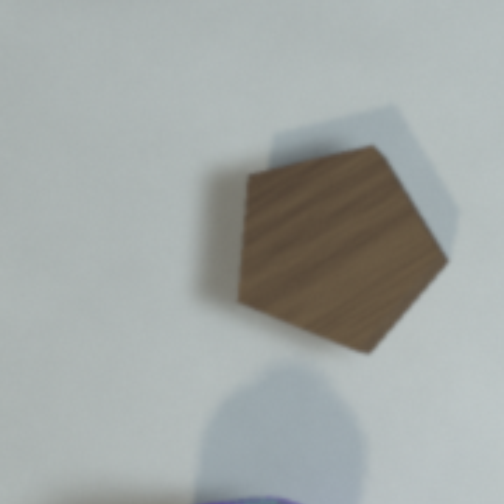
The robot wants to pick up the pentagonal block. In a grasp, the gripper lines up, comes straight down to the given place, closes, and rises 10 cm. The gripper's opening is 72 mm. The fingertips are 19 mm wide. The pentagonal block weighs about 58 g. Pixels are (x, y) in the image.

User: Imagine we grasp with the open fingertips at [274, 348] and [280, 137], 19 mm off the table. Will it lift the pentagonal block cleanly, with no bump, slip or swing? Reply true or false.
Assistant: true
